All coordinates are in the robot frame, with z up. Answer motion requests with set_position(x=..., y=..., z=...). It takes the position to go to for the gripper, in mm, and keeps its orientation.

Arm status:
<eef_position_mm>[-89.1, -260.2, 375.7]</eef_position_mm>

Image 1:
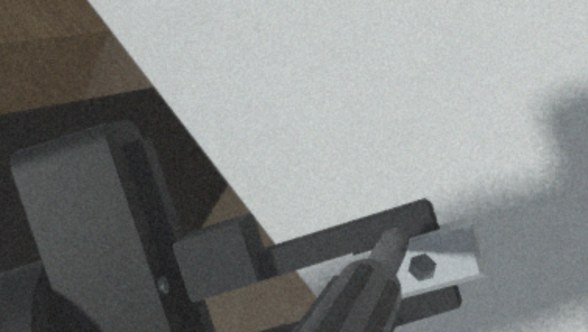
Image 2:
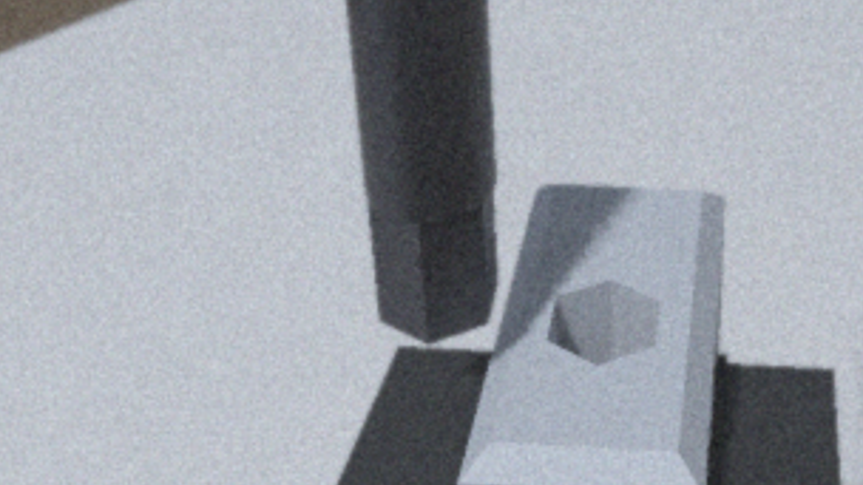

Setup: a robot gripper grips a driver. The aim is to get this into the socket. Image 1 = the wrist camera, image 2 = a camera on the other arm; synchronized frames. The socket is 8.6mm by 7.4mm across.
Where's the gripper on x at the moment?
-89.1
